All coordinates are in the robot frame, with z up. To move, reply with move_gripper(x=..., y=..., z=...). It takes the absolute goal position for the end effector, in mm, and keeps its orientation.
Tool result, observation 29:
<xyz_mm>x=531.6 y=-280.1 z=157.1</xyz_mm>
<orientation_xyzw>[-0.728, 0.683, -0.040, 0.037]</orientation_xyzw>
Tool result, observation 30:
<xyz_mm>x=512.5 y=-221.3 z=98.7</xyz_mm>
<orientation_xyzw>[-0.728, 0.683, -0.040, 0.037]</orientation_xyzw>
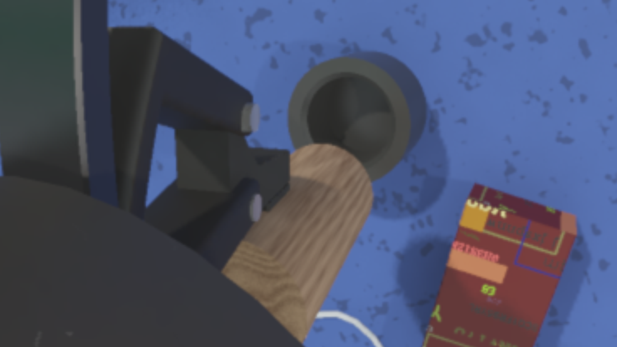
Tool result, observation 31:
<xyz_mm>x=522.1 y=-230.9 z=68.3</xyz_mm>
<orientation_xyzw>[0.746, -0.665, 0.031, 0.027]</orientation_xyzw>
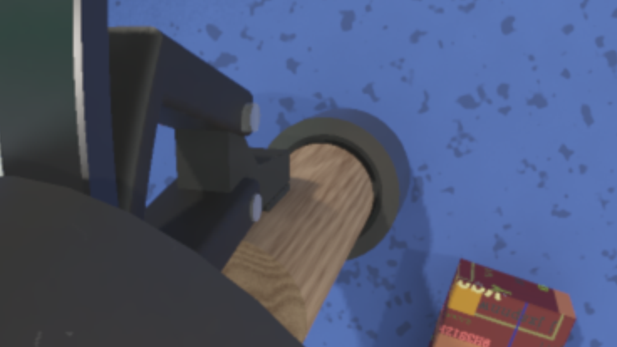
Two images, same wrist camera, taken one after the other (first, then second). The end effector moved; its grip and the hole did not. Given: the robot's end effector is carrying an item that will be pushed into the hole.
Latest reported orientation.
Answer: [0.746, -0.665, 0.031, 0.027]
